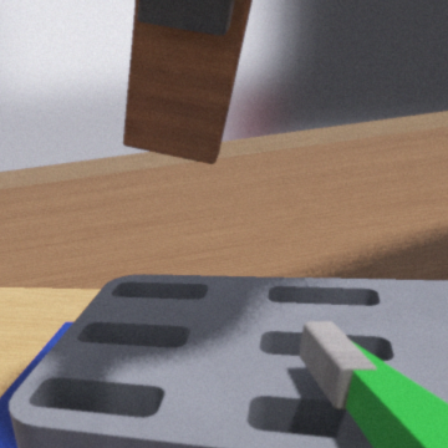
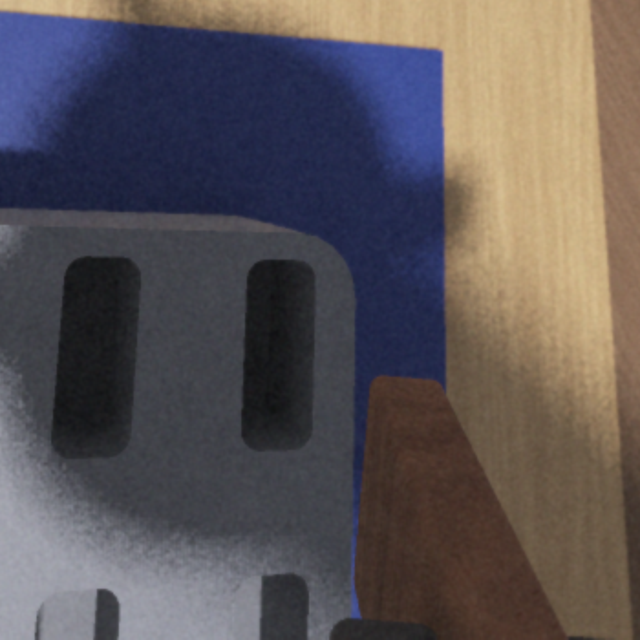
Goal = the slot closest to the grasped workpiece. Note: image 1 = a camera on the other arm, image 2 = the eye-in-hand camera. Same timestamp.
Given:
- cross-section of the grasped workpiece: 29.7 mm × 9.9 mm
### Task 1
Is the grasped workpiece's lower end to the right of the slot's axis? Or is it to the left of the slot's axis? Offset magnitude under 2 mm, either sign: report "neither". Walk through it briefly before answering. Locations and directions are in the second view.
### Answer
Tip at [397, 484], slot at [279, 353]
Gap along the axis ≈ 47.9 mm
Pushed straight in, it lands at [280, 388]
Its miss has a component of 0.6 px right
Scale that way ≈ 5.0 px/mm
Offset = 0.6 / 5.0 = 0.1 mm
So: neither
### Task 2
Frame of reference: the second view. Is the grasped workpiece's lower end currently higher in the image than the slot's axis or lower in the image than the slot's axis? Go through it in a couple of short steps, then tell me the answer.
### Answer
Tip at [397, 484], slot at [279, 353]
Gap along the axis ≈ 47.9 mm
Pushed straight in, it lands at [280, 388]
Its miss has a component of 35.0 px toward the bottom of the picture
Scale that way ≈ 5.65 px/mm
Offset = 35.0 / 5.65 = 6.2 mm
So: Lower
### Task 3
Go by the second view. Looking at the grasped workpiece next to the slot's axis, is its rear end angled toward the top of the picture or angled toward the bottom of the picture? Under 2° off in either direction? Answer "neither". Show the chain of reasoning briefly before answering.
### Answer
Tip at [397, 484]
20 mm back along its center line: [434, 598]
If it were straight, that would be at [479, 551]
The difference has a component of 46.4 px toward the bottom of the picture
At about 10.05 px/mm, that's 46.4 / 10.05 = 4.6 mm
Its rear end leans asin(4.6 / 20) = 13° that way, so its tip points toward the top of the picture
So: Down
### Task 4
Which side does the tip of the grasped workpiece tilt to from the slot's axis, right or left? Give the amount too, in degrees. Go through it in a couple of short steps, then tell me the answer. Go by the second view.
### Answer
Tip at [397, 484]
20 mm back along its center line: [434, 598]
If it were straight, that would be at [479, 551]
The difference has a component of 42.0 px left
At about 8.09 px/mm, that's 42.0 / 8.09 = 5.2 mm
Its rear end leans asin(5.2 / 20) = 15° that way, so its tip points right
So: Right, 15°
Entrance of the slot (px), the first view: [159, 290]
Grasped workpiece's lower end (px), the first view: [170, 148]
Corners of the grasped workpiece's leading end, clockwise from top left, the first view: [130, 133], [220, 151], [214, 165], [121, 146]
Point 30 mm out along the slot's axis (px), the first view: [154, 206]
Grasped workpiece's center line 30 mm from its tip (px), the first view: [186, 44]
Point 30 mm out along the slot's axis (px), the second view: [342, 397]
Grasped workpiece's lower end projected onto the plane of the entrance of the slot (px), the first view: [176, 290]
